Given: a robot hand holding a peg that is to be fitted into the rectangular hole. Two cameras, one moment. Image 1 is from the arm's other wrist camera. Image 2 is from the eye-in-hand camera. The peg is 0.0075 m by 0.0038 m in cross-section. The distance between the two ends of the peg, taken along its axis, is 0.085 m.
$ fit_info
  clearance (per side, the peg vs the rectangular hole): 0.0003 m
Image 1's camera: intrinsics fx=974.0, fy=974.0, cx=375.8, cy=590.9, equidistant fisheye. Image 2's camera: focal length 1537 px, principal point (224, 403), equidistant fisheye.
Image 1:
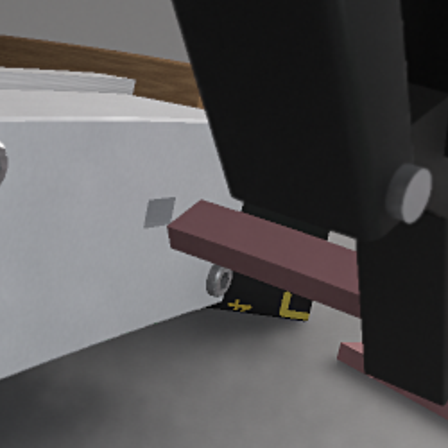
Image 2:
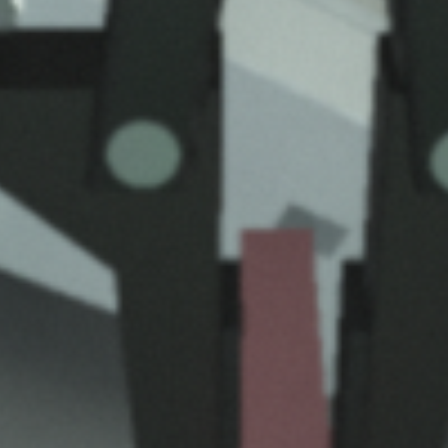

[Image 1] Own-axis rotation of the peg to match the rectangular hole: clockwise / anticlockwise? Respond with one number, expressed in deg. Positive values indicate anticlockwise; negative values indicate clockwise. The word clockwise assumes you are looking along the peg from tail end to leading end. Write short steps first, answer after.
Across its leading end, its midline runs from (181, 214) to (184, 230)
Matched to the rectangular hole, that would run from (185, 213) to (180, 231)
So it's rolled about 30° anticlockwise
Answer: -30
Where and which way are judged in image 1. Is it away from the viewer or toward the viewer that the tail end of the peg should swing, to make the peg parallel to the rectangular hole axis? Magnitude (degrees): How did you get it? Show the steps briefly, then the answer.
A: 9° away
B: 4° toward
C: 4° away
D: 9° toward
Leading end at (183, 222)
20 mm back along its center line: (300, 263)
If it were straight, that would be at (312, 258)
The difference has a component of 8.0 px toward the viewer
At about 2.54 px/mm, that's 8.0 / 2.54 = 3.1 mm
Its tail end leans asin(3.1 / 20) = 9° that way, so its leading end points away from the viewer
Answer: A
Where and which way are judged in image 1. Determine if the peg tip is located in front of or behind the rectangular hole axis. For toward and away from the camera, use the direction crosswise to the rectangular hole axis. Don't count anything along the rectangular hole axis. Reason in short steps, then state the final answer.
Image 1: leading end at (183, 222), rectangular hole at (159, 212)
Image 2: leading end at (275, 242), rectangular hole at (310, 231)
Let g be the gap along the axis, d the offset away from image 1's camera, and s the offset downward in image 1
s ≈ 0.6 mm
In image 1 it looks 3.5 mm out along the axis: 0.88 g + 0.48 d = 3.5
In image 2 it looks -3.8 mm across the axis (right is positive): 0.5 d - 0.86 s = -3.8
Solving: g = 7.6 mm, d = -6.6 mm
Answer: In front
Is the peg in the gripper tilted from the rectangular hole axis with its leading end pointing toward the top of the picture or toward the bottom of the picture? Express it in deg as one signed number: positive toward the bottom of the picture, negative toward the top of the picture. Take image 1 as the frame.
-3
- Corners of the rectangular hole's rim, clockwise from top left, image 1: (148, 199), (175, 196), (170, 224), (143, 228)
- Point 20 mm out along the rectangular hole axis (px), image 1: (280, 245)
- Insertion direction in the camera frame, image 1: [-0.92, -0.36, 0.16]
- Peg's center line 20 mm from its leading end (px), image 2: (279, 349)
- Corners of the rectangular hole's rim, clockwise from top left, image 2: (290, 202), (351, 229), (329, 259), (268, 233)
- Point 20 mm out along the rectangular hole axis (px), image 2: (347, 341)
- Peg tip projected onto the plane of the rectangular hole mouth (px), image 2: (263, 204)
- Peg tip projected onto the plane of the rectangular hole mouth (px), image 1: (137, 210)
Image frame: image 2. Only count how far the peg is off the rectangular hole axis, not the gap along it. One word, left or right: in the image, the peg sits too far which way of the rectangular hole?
left
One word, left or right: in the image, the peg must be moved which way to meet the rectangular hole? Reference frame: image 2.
right
